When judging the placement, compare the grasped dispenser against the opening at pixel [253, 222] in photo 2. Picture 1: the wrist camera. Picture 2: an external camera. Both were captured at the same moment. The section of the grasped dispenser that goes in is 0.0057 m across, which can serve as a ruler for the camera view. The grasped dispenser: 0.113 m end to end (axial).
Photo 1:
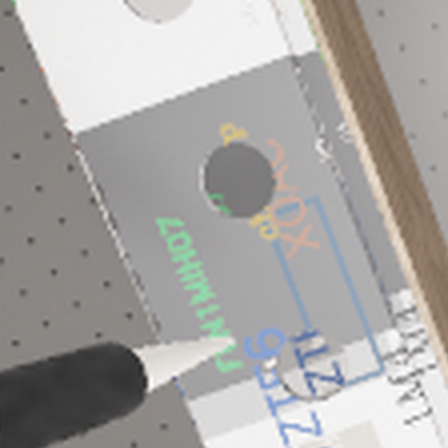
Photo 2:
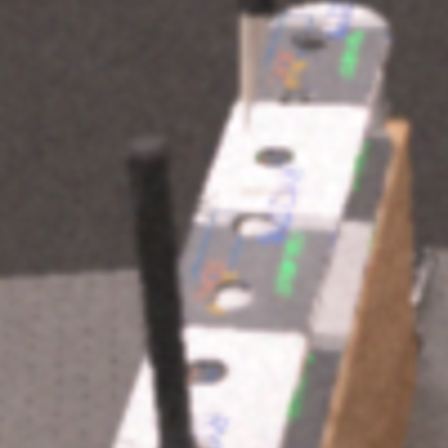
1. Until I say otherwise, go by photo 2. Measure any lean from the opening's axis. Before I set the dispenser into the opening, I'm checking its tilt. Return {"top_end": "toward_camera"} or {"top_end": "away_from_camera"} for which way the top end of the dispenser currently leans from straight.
{"top_end": "toward_camera"}

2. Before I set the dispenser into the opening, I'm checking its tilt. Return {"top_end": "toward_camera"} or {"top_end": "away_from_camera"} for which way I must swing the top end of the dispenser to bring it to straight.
{"top_end": "away_from_camera"}

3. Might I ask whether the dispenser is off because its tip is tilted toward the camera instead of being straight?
No

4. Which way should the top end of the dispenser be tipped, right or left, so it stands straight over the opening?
It should be tipped left.

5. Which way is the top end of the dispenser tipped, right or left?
It's tipped right.

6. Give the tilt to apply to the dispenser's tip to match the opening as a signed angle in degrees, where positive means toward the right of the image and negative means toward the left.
+6°

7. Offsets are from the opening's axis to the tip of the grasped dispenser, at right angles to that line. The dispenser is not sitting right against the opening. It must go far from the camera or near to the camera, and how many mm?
Far from the camera, by 12 mm.

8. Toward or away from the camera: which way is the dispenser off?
Toward the camera

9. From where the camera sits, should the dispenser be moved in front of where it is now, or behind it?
behind
